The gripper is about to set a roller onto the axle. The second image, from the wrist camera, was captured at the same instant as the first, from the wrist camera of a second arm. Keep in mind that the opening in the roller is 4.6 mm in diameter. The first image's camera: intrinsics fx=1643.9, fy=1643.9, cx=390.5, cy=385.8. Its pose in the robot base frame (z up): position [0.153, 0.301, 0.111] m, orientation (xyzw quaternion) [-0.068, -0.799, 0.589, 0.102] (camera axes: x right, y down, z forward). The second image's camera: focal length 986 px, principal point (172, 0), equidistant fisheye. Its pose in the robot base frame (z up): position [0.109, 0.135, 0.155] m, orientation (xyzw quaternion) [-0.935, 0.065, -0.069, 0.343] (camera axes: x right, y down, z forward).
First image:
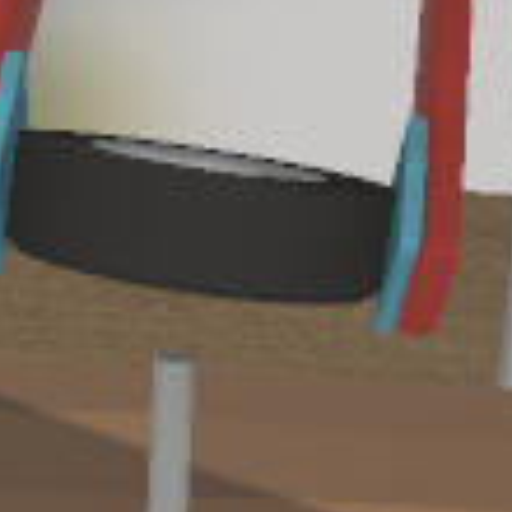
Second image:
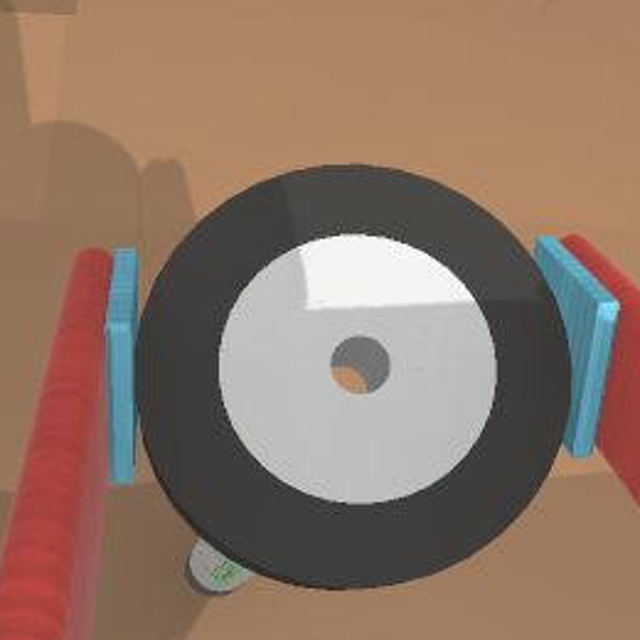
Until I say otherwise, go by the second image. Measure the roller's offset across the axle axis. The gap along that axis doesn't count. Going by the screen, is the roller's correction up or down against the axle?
The correction is down on the screen.
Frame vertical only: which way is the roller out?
Toward the top
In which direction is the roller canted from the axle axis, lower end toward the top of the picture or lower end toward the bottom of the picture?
up
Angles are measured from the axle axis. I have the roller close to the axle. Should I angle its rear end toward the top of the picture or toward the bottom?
Top
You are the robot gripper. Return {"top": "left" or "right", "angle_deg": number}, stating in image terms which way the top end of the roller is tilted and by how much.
{"top": "left", "angle_deg": 4.8}
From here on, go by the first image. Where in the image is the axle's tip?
(174, 357)
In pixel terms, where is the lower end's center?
(194, 267)
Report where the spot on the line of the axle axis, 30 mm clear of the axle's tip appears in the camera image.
(190, 26)
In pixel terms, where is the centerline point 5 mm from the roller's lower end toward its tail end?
(202, 212)
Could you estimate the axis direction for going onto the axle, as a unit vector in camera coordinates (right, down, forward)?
[-0.08, 0.95, 0.29]
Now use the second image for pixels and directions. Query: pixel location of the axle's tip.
(334, 438)
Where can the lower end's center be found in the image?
(340, 392)
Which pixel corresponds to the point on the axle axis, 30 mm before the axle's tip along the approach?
(439, 313)
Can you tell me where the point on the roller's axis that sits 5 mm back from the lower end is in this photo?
(350, 379)
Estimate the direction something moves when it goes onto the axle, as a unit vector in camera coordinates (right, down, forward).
[-0.08, 0.65, 0.76]
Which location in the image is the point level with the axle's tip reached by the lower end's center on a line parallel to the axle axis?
(317, 422)
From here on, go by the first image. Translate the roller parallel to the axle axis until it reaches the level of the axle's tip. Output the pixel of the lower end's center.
(189, 362)
